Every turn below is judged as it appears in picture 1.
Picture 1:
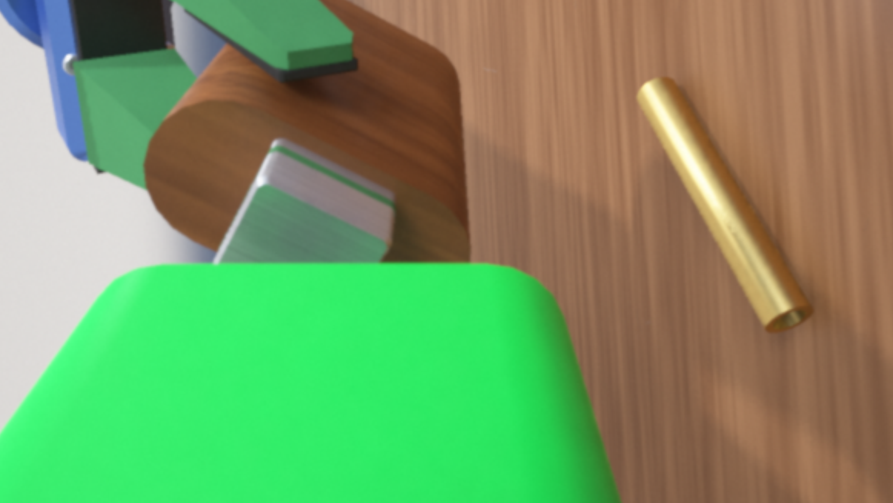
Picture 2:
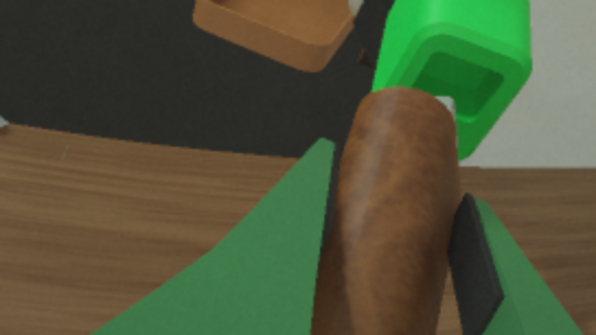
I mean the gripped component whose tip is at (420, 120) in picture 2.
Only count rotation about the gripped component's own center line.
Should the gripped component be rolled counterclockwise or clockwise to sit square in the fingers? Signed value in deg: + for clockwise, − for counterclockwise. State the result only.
-28.0
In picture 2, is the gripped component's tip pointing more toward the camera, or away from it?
Away
